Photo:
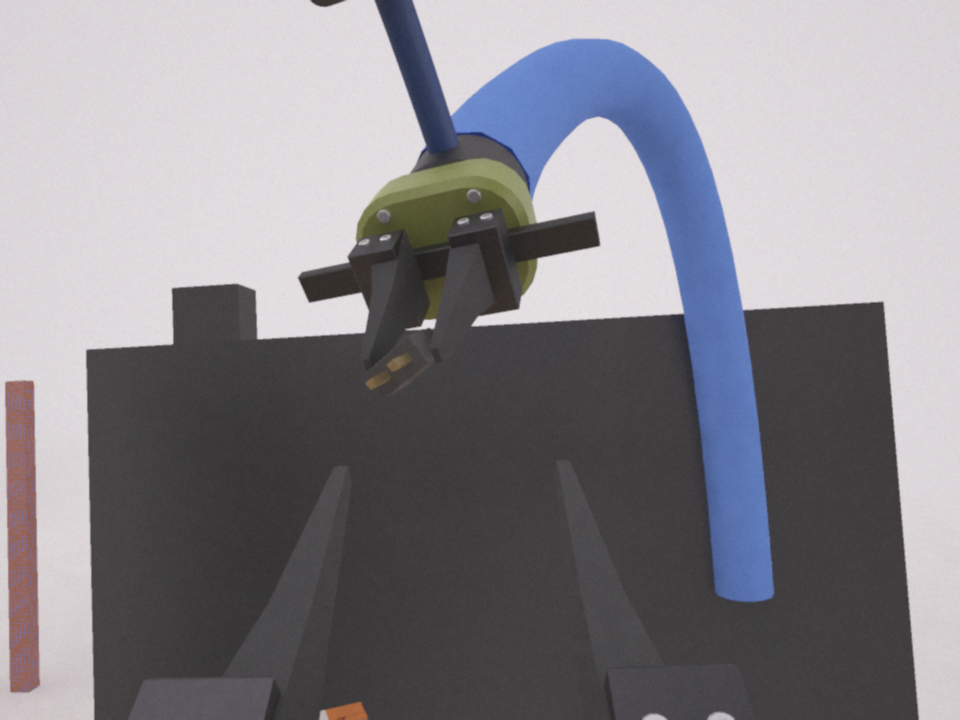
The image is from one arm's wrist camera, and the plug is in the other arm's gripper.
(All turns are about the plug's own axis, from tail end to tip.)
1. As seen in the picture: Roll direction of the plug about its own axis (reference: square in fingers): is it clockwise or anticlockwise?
Anticlockwise
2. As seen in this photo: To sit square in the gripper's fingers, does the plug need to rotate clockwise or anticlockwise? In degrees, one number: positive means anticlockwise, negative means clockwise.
-29
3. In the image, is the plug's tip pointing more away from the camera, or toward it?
Toward
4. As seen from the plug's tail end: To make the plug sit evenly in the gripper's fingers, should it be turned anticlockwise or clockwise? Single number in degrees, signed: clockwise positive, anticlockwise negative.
-29
